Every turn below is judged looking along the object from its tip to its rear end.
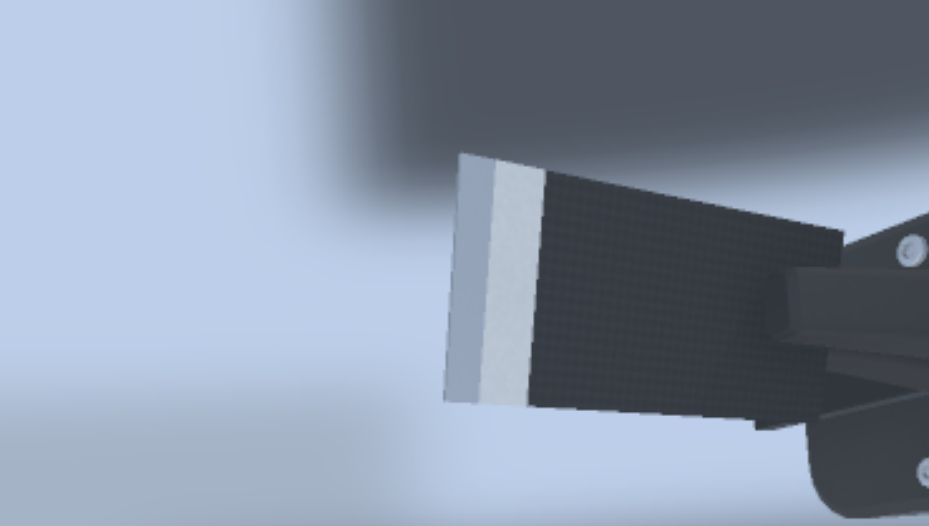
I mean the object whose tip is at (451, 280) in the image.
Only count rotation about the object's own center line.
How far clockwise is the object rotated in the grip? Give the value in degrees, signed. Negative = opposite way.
+15.1
